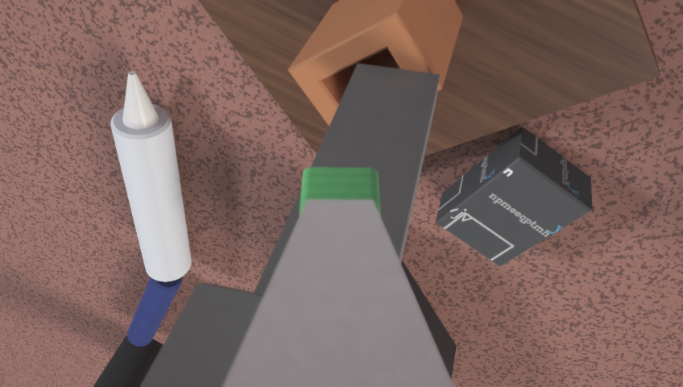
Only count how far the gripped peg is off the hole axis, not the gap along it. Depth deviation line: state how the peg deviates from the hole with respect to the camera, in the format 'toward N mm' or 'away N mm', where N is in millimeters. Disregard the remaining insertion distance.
toward 3.0 mm

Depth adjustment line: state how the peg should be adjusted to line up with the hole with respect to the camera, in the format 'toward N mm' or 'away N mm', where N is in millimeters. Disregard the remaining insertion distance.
away 3.0 mm

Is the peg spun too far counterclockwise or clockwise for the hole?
Clockwise

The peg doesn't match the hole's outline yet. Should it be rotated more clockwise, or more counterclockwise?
It should be rotated more counterclockwise.

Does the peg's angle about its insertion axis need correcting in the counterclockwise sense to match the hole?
Yes.

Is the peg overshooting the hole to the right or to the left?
right

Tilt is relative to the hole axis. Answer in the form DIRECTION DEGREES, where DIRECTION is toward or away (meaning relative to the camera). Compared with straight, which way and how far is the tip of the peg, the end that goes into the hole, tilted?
away 2

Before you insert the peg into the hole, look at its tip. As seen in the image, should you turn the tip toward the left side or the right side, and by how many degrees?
The right side, 2 degrees
